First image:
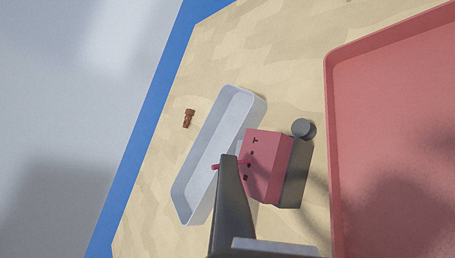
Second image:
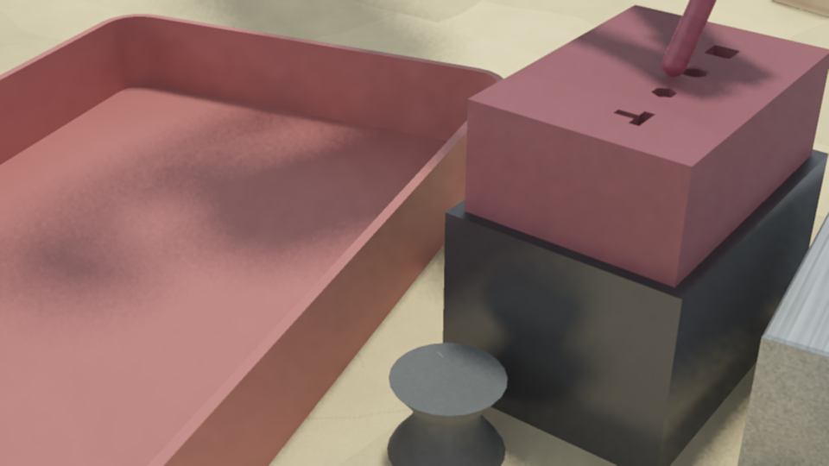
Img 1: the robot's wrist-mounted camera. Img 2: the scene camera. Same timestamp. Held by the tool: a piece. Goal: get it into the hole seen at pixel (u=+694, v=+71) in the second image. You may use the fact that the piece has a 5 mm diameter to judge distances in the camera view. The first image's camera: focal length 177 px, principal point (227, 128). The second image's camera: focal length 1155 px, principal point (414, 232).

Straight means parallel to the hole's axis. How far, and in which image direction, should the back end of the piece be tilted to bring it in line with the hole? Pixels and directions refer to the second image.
16.8° to the left

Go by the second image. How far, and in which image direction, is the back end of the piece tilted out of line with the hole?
16.8° to the right

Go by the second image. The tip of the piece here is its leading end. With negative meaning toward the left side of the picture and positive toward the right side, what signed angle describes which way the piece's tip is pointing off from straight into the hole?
-16.8°

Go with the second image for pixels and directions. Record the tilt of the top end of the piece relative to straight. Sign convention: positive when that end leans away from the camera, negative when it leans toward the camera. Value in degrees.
16.4°

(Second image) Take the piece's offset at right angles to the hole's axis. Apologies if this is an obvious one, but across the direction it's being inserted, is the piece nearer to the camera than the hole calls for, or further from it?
nearer

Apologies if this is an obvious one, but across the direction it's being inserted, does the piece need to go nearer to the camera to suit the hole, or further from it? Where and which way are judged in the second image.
further

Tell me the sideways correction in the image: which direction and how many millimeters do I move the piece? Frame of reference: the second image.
Right, 5 mm

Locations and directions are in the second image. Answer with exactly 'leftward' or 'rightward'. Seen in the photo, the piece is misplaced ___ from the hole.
leftward
